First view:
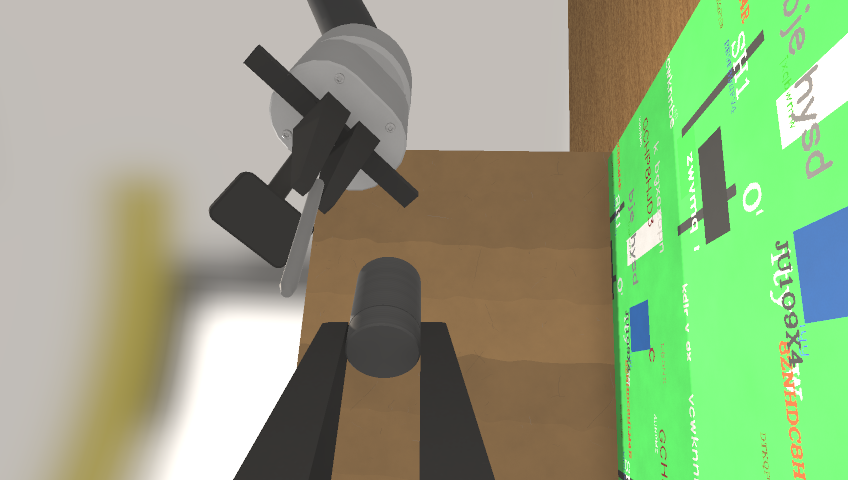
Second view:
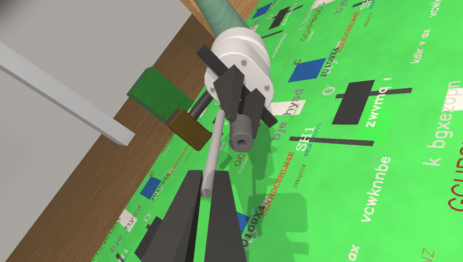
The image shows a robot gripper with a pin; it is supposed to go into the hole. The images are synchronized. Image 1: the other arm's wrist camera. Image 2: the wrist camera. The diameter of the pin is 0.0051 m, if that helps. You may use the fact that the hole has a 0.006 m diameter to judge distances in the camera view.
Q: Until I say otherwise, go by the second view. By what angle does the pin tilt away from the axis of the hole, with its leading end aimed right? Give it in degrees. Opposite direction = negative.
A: 3
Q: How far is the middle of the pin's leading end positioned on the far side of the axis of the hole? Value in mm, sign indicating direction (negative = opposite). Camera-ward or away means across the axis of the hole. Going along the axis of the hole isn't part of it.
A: -29.6
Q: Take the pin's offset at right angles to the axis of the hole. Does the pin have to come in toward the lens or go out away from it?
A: out
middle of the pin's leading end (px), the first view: (286, 293)
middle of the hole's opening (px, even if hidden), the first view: (389, 282)
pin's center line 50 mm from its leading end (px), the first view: (311, 206)
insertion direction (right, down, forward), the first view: [0.01, 0.54, -0.84]
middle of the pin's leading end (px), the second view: (221, 111)
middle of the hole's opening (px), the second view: (241, 143)
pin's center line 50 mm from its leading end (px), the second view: (211, 164)
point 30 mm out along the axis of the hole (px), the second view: (242, 172)
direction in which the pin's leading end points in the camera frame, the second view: [0.06, -0.54, 0.84]
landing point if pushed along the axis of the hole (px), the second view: (221, 105)
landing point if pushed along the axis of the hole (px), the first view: (279, 312)
